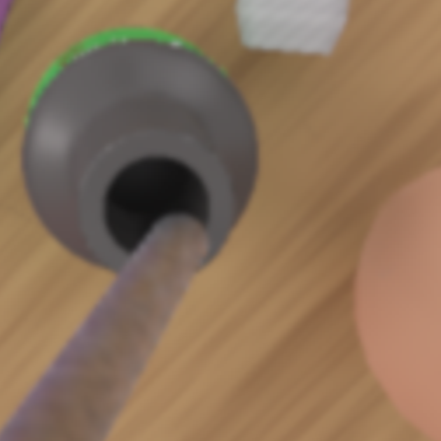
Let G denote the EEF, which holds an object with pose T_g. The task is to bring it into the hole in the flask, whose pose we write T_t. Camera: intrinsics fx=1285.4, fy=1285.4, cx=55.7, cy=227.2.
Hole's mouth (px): [156, 208]
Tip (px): [179, 242]
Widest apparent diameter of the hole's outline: 109 px
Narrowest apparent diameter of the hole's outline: 105 px
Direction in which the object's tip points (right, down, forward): [0.24, -0.22, 0.94]
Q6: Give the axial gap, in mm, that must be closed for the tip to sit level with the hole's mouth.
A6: Hard to tell from nearly end-on: about 0 to 9 mm. A look from the side would help.
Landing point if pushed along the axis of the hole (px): [176, 235]
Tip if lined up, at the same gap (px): [158, 215]
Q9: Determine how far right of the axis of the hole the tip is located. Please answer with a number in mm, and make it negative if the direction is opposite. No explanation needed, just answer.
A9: 2.7
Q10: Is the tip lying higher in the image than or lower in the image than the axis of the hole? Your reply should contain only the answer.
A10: Lower
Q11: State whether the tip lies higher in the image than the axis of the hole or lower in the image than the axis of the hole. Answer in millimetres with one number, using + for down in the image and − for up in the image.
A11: 3.6
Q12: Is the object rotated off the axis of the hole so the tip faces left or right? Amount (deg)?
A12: 14° right
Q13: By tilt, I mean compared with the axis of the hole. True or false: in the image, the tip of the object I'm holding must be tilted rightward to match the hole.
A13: False
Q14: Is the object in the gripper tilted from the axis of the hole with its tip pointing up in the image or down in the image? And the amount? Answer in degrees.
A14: 0°
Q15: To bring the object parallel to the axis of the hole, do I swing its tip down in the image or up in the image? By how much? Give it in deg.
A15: 0°
